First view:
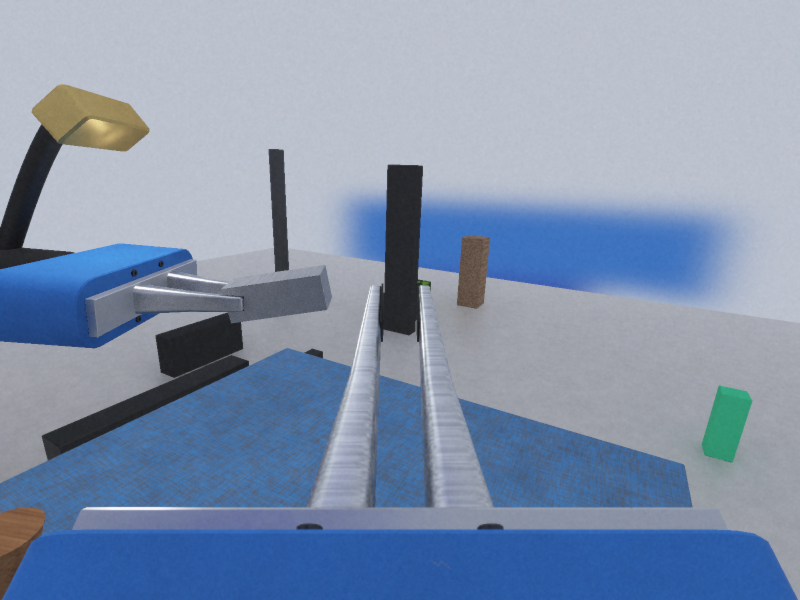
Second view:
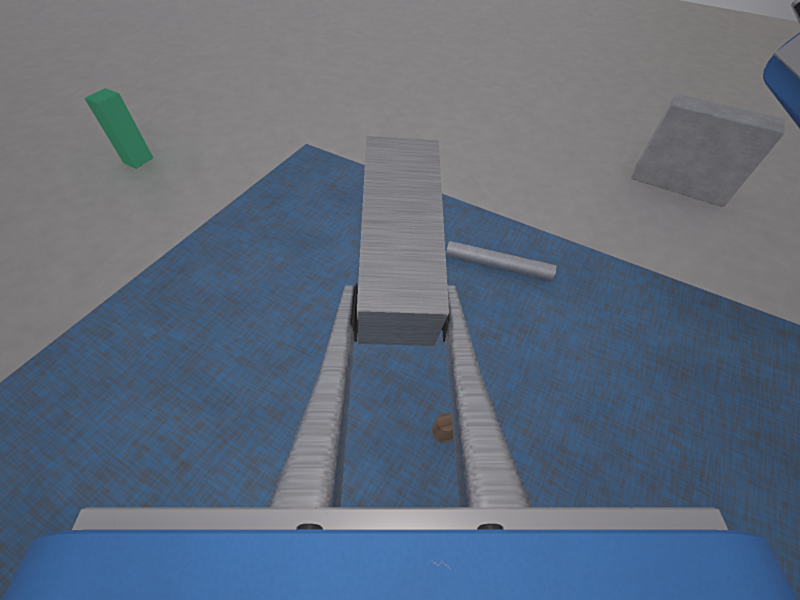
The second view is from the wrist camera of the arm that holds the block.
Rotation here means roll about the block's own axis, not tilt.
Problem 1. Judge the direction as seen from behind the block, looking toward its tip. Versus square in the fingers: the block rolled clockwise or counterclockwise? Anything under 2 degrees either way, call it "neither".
clockwise
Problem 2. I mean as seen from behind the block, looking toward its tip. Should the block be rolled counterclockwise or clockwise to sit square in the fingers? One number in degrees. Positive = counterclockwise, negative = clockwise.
4
